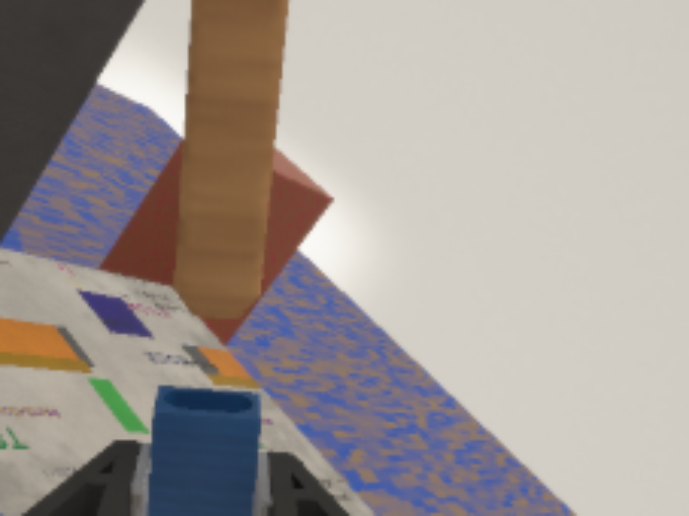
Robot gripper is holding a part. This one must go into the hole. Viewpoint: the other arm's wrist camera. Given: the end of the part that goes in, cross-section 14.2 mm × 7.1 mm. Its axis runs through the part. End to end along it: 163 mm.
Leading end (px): (215, 313)
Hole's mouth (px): (208, 400)
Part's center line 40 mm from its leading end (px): (235, 60)
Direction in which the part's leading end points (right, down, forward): [-0.08, 0.93, 0.36]
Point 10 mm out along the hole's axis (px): (212, 346)
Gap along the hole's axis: 15.8 mm
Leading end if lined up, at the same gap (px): (215, 313)
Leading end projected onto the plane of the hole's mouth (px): (208, 400)

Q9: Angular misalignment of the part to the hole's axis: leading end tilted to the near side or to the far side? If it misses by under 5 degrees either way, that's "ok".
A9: ok

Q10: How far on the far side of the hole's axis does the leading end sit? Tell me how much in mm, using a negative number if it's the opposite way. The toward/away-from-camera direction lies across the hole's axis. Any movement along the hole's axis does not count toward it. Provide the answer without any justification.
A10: 0.0

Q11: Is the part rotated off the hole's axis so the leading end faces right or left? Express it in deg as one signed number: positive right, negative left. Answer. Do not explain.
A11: 0
